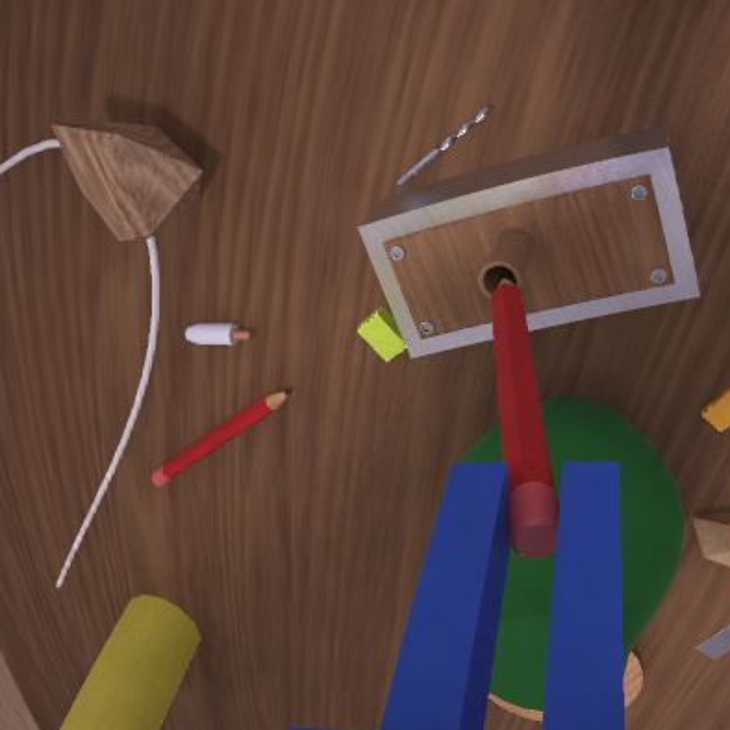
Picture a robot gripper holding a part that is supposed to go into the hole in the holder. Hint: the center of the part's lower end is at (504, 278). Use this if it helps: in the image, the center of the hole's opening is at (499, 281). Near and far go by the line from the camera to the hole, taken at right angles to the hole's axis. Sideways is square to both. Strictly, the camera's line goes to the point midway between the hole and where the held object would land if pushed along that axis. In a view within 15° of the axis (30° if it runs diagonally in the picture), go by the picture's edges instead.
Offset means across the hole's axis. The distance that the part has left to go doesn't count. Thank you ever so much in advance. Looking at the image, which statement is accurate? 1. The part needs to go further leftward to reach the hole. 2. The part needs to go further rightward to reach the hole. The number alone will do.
1

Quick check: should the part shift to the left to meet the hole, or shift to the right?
It should shift to the left.

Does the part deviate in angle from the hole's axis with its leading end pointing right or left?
Left

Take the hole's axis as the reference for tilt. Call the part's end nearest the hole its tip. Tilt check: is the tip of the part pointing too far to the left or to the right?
left

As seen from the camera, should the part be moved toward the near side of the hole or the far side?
far
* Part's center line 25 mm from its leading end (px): (508, 308)
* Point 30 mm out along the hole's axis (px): (484, 318)
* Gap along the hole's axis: 7 mm
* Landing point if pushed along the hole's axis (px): (507, 270)
